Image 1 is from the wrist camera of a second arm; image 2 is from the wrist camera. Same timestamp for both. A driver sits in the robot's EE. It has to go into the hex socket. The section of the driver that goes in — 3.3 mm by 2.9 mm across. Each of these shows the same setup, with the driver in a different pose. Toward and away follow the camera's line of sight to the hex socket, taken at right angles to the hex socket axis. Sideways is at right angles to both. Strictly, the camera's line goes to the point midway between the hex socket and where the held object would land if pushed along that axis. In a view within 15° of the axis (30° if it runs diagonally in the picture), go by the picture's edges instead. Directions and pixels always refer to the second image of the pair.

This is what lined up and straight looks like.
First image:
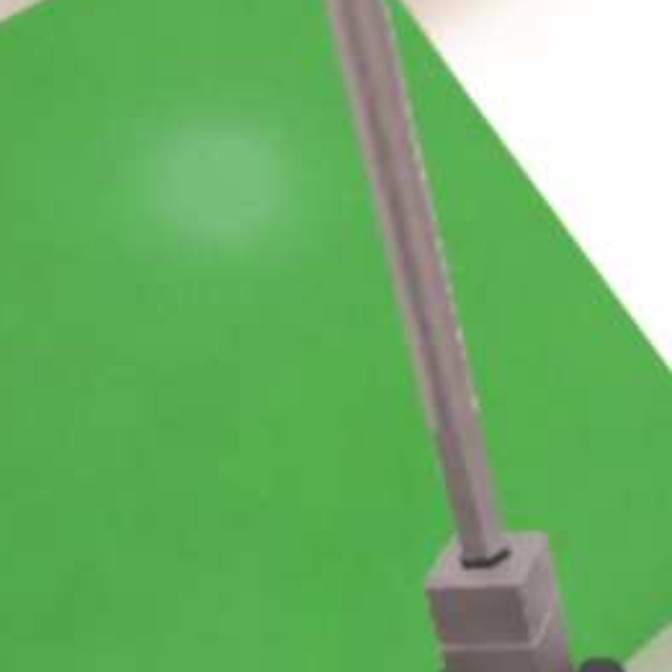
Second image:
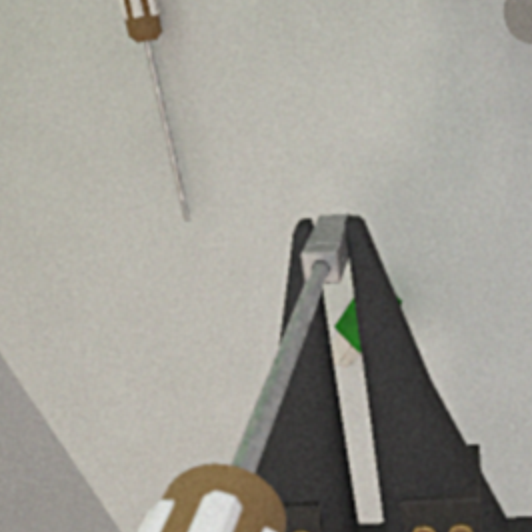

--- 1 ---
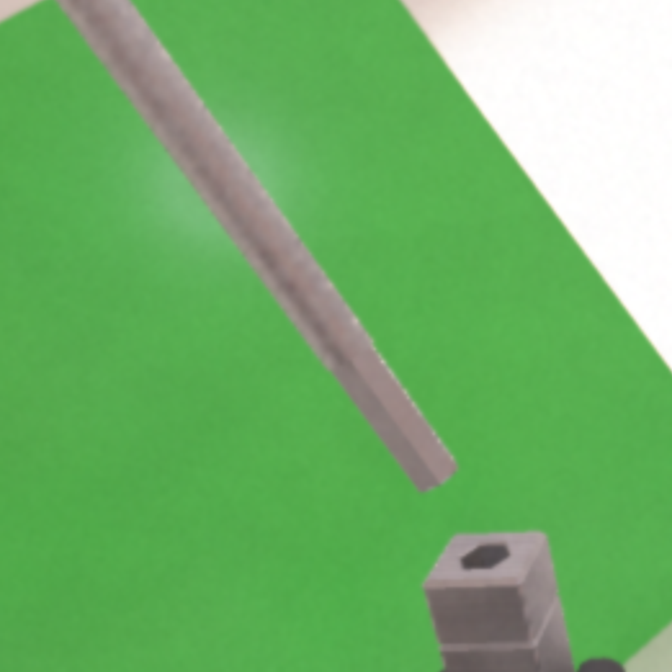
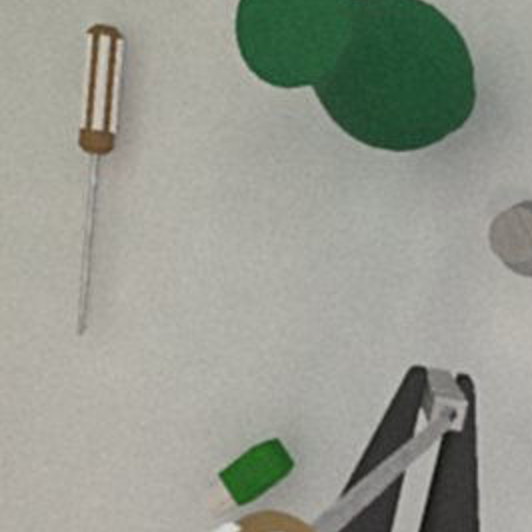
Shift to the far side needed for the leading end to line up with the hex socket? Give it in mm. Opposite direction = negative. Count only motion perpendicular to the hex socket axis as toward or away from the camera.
1.1

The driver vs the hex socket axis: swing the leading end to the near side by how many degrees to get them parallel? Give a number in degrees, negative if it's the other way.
14.9

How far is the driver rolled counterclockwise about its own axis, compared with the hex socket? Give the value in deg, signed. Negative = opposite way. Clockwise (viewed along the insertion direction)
-1.5

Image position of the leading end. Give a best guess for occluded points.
[443, 422]

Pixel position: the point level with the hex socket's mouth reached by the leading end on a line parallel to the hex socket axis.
[439, 413]
